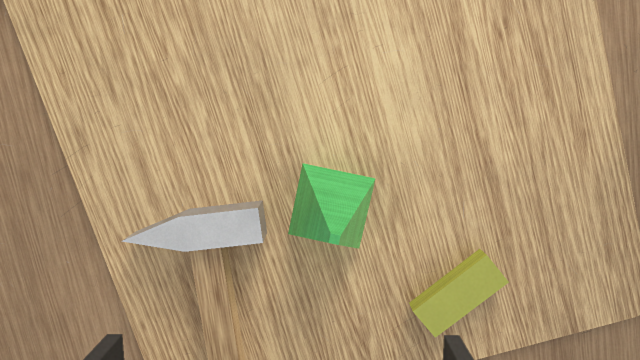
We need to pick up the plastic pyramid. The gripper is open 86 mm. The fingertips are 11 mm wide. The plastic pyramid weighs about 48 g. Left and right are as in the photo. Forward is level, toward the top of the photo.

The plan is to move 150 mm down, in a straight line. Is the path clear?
No.

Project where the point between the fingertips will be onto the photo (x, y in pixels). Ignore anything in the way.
(304, 216)
